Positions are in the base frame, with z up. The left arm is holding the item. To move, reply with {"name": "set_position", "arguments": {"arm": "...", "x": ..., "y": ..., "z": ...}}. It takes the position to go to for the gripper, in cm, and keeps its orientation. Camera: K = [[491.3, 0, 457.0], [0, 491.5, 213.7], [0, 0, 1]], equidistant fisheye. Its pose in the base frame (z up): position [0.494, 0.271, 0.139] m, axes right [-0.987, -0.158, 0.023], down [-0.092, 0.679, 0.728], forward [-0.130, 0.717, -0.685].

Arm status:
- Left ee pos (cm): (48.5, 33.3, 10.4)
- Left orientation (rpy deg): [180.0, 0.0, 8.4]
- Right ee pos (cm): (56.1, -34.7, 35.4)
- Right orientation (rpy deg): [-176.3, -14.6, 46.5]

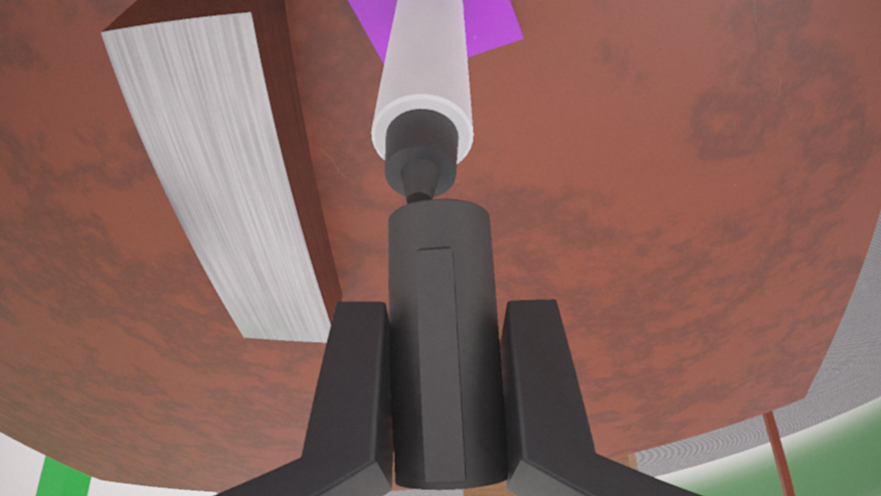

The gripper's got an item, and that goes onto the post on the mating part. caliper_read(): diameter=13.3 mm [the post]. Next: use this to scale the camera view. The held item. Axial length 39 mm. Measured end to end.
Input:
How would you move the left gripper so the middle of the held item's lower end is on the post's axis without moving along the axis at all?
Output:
{"name": "set_position", "arguments": {"arm": "left", "x": 48.8, "y": 33.2, "z": 10.4}}
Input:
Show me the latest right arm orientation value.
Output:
[-176.3, -14.6, 46.5]
